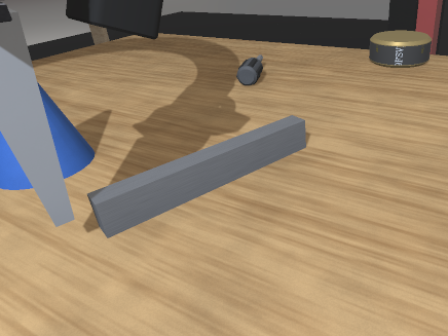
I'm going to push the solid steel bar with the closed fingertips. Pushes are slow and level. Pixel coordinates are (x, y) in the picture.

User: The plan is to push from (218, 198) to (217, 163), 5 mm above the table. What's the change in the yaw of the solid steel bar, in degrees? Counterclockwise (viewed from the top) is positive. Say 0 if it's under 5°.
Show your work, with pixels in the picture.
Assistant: In the picture, it goes mostly up.
The center of mass is at (214, 166). Projected to the push's height, it's at (216, 175).
The push's line passes through the center of mass.
Pushing up, through the center of mass, slides it with almost no turn.
Answer: 0
